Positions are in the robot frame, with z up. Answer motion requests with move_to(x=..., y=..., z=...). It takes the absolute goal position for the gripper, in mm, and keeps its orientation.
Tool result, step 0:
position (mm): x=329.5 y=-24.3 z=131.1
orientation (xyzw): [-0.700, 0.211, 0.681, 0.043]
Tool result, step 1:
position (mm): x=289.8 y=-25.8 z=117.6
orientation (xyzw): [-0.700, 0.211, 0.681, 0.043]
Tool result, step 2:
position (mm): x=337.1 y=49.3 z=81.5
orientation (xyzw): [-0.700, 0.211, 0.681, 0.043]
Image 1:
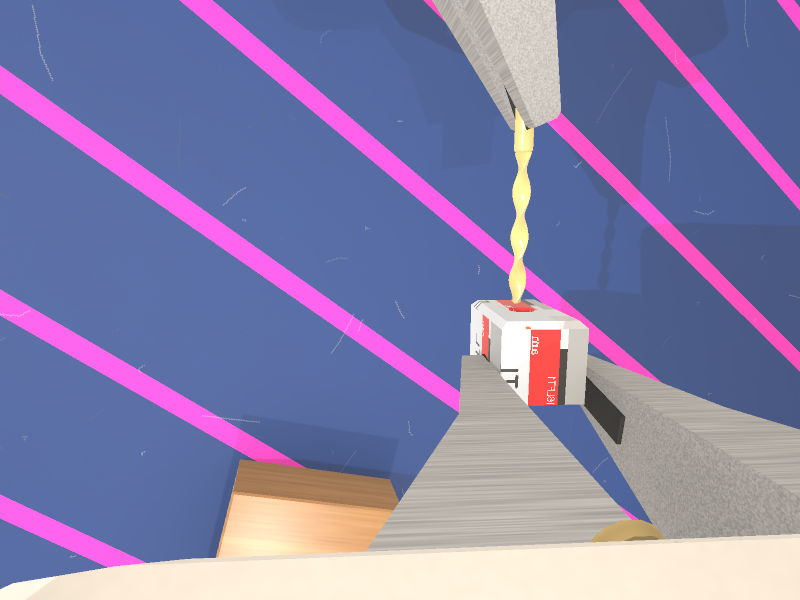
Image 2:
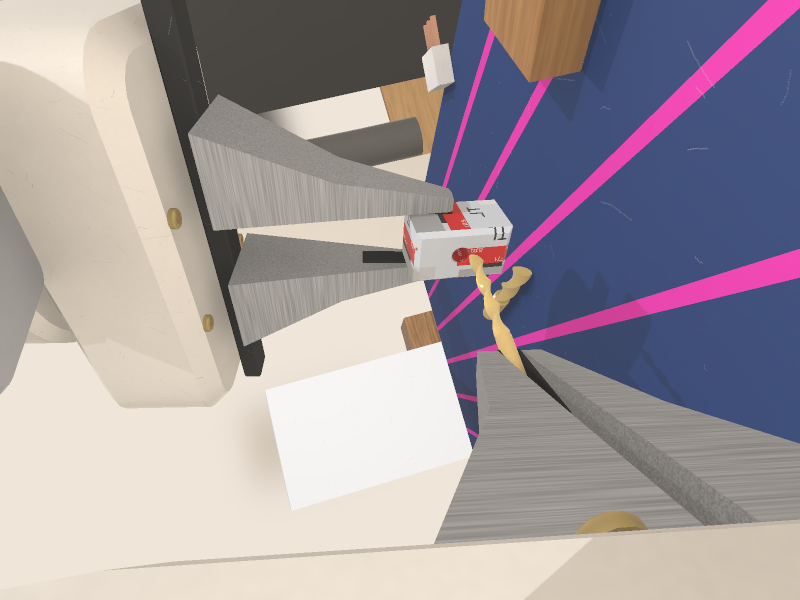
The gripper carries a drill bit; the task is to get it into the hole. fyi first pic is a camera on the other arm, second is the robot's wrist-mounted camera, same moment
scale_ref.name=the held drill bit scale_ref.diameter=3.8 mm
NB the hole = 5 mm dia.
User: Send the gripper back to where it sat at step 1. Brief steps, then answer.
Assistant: Now at x=337.1 y=49.3 z=81.5
Move by x=-47.3 y=-75.1 z=36.1
x: 337.1 - 47.3 = 289.8
y: 49.3 - 75.1 = -25.8
z: 81.5 + 36.1 = 117.6
Answer: move_to(x=289.8, y=-25.8, z=117.6)
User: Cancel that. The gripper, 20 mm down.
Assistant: move_to(x=337.1, y=49.3, z=61.5)
